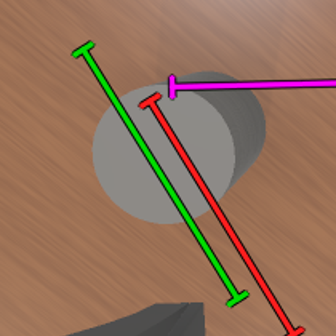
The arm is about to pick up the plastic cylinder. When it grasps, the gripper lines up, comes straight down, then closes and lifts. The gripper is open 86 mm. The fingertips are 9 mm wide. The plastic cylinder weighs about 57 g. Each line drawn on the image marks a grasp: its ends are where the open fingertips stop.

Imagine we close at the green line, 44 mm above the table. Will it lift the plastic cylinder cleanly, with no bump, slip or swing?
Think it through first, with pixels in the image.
Open fingertips: [83, 49] and [237, 298]
Way in: clear.
The fingers overlap it by 7 mm from their tips.
Width at the pads: 39 mm
Once gripped, the pads press on it about 10° from head-on.
Weight: about 57 g
Center of mass: [189, 139], 6 mm horizontally from the middle of where it's gripped
The pads can hold that.
Answer: Yes.
